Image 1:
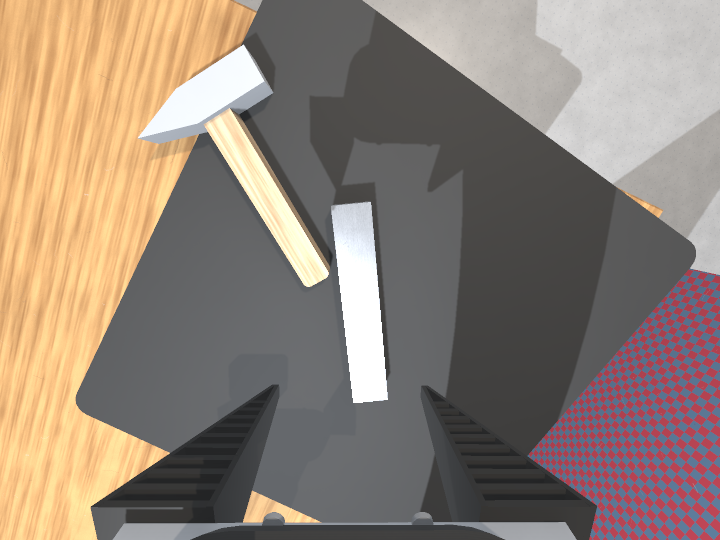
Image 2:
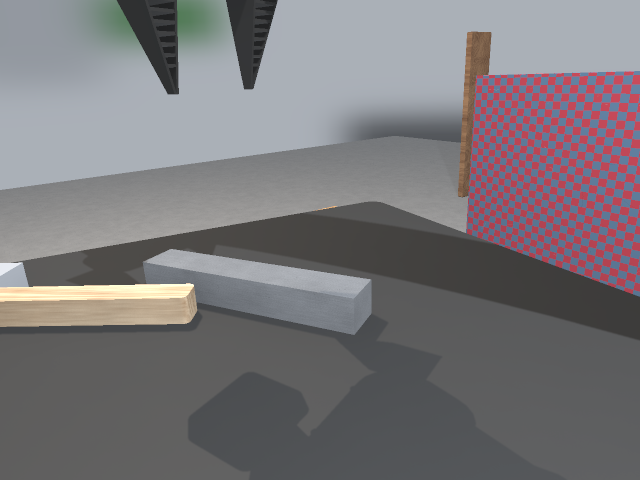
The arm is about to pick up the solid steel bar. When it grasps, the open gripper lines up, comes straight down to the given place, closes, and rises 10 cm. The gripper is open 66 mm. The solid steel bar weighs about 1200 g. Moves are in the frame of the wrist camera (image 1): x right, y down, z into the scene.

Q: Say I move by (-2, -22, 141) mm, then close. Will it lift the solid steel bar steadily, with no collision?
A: Yes.
